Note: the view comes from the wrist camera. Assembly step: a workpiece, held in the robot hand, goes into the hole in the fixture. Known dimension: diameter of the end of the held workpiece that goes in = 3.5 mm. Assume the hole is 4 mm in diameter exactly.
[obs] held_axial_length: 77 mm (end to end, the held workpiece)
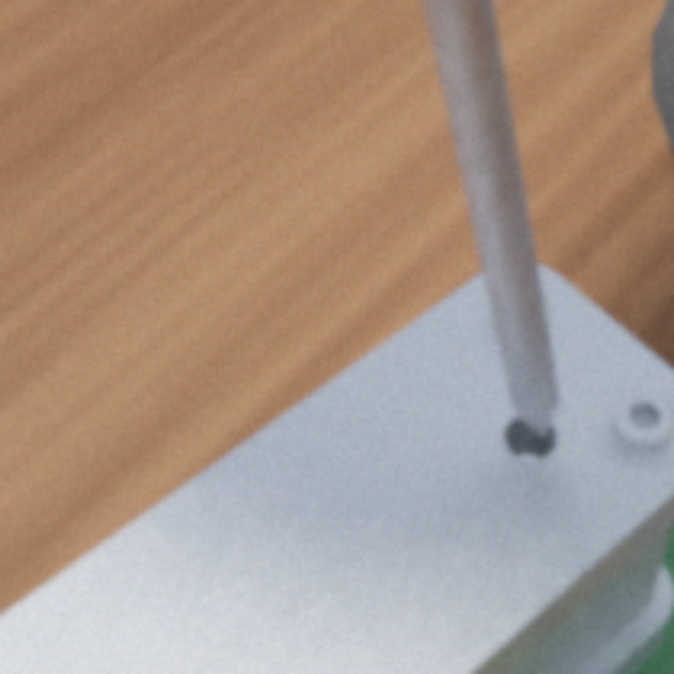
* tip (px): [542, 433]
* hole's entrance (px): [530, 437]
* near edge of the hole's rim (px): [527, 460]
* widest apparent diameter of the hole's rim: 54 px
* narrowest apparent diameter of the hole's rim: 46 px
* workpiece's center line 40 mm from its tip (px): [473, 78]
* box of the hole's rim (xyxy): [503, 414, 557, 460]
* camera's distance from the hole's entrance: 11.6 cm
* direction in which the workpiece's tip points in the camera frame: [0.09, 0.58, 0.81]
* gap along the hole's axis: 1.2 mm
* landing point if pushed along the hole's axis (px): [541, 442]
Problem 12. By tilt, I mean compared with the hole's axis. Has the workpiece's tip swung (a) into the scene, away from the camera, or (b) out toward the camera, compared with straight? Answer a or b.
a
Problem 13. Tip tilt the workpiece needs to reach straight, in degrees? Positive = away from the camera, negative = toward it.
-5.6°
